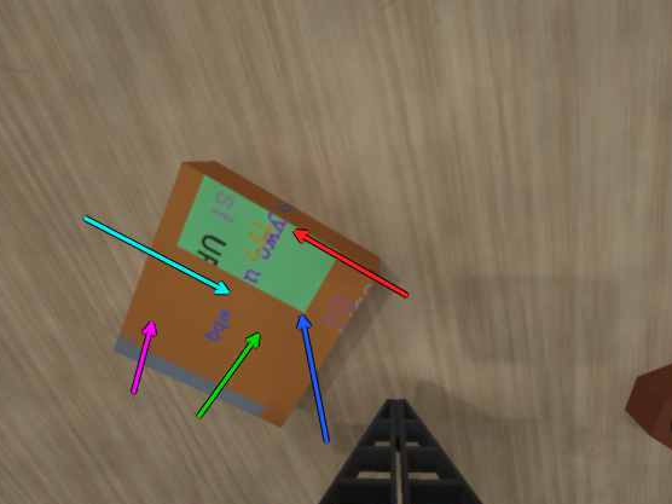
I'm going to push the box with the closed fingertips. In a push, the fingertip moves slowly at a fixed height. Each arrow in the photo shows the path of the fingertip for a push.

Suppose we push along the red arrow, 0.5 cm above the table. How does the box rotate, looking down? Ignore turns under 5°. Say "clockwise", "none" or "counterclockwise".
counterclockwise

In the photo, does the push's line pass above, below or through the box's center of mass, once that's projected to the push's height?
Above it

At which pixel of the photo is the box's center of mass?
(250, 302)

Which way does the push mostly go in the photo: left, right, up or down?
left

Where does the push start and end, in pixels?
From (406, 295) to (295, 231)
